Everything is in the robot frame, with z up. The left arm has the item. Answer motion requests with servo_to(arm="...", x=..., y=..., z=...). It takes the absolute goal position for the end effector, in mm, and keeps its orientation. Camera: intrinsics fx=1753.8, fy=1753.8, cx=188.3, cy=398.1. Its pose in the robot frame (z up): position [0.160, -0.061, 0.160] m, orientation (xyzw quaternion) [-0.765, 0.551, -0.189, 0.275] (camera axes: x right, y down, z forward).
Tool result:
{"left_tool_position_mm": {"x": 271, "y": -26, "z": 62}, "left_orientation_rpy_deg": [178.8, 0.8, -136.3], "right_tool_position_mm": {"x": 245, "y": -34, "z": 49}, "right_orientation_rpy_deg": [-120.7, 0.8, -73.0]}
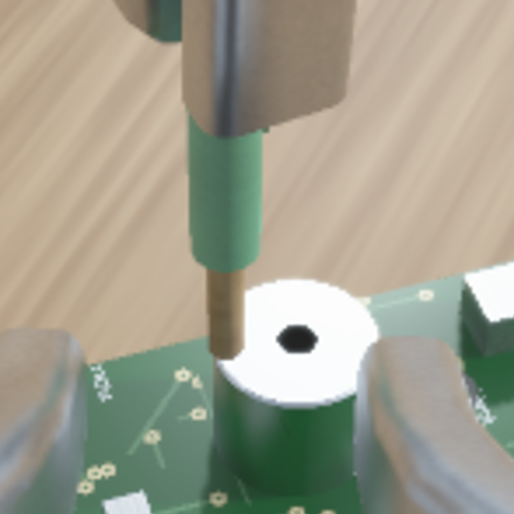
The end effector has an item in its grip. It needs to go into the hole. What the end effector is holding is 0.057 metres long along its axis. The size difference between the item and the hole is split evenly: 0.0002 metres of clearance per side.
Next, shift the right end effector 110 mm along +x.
servo_to(arm="right", x=355, y=-34, z=49)
